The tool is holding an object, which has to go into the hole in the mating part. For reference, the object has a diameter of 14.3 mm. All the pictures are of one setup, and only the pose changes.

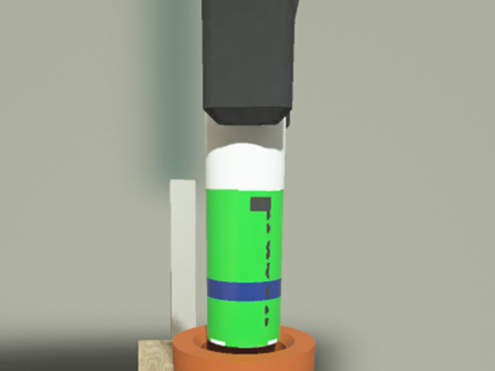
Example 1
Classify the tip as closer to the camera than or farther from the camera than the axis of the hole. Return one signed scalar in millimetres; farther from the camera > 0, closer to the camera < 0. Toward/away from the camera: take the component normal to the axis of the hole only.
0

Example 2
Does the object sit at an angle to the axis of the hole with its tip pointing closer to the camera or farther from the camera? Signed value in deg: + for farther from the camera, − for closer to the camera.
0
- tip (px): [243, 338]

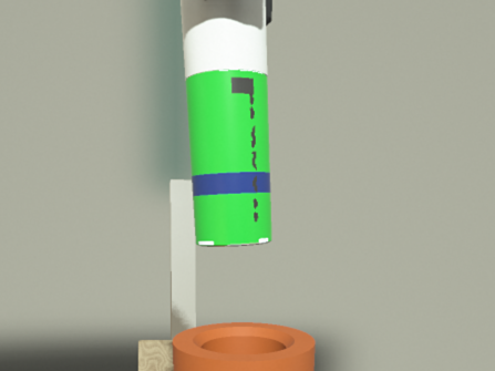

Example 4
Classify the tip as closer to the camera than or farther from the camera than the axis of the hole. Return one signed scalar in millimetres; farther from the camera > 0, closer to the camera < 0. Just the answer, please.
0

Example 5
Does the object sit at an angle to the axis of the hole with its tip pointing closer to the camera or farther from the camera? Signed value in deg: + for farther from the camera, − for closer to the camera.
-1
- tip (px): [233, 243]

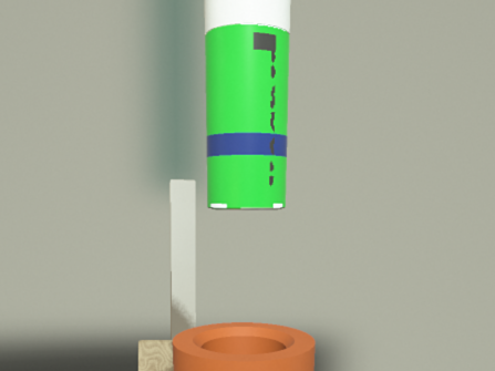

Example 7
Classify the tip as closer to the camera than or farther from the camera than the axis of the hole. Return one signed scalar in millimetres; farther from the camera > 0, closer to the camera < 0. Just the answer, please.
-1

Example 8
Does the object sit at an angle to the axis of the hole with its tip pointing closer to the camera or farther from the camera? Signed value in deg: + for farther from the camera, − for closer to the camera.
0
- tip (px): [246, 209]

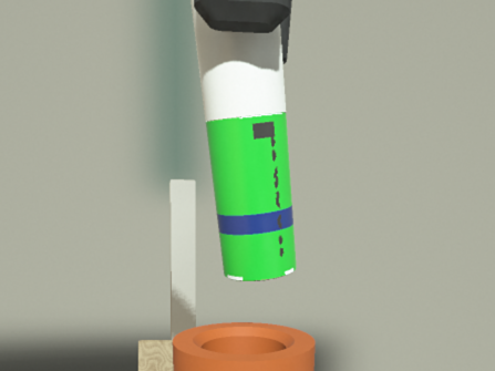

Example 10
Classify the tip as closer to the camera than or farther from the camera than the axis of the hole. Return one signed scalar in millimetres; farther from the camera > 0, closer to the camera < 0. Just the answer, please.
3

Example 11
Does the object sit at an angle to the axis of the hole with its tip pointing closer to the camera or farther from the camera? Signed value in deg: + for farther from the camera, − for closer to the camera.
7
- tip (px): [260, 271]
